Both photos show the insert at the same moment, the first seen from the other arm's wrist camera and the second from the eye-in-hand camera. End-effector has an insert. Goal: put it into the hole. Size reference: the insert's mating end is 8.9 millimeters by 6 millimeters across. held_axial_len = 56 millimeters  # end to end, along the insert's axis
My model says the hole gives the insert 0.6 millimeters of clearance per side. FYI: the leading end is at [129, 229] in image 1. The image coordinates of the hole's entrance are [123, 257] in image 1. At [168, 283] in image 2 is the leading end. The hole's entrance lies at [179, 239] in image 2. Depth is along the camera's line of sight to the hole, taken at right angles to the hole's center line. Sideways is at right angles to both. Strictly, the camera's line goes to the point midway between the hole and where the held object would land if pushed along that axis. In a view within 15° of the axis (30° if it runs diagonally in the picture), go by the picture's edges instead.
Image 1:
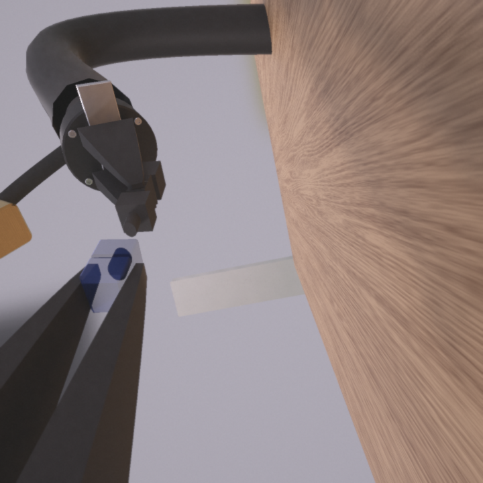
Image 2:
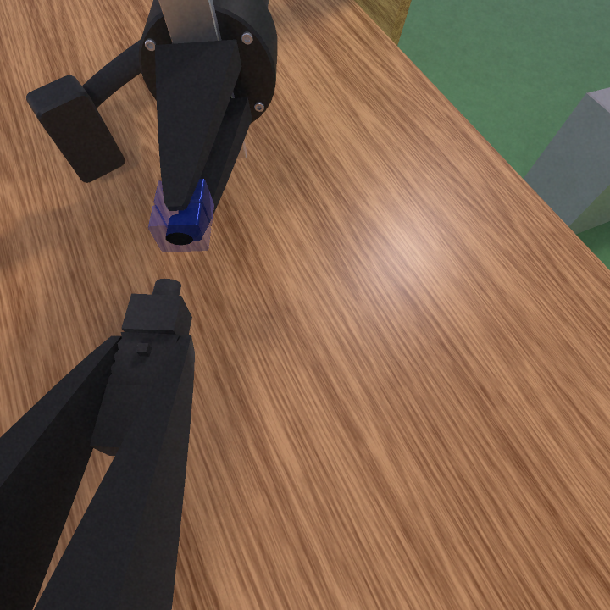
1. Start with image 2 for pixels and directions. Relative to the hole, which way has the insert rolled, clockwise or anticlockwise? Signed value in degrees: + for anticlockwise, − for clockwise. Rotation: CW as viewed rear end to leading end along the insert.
-3.1

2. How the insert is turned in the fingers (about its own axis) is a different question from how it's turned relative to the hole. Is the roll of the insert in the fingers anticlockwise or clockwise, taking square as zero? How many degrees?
0.0 degrees

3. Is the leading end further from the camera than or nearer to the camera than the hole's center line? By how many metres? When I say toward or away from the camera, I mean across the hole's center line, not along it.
Nearer, 0.002 m

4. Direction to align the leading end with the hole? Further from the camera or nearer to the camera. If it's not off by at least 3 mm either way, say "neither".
neither

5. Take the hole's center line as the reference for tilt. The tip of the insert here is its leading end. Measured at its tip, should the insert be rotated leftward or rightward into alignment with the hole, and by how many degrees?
Leftward, 2.9°

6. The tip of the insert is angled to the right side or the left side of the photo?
It is angled to the right side.

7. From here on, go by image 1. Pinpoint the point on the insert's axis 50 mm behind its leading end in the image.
[150, 178]

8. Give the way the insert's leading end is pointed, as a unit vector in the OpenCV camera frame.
[0.01, 0.62, -0.78]

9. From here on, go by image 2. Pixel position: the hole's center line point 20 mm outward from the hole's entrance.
[171, 285]

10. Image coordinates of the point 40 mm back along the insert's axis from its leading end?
[140, 397]

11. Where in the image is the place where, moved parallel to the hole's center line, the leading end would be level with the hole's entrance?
[177, 234]

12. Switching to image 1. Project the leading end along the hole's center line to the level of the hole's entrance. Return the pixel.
[117, 257]

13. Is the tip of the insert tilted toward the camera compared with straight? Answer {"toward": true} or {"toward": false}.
{"toward": false}

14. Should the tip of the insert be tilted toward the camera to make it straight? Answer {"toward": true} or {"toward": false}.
{"toward": true}

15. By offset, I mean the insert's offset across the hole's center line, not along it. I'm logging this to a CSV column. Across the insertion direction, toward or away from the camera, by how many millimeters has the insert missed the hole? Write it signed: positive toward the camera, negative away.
-1

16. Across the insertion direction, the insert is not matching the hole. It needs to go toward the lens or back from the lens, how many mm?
Toward the lens, 1 mm.
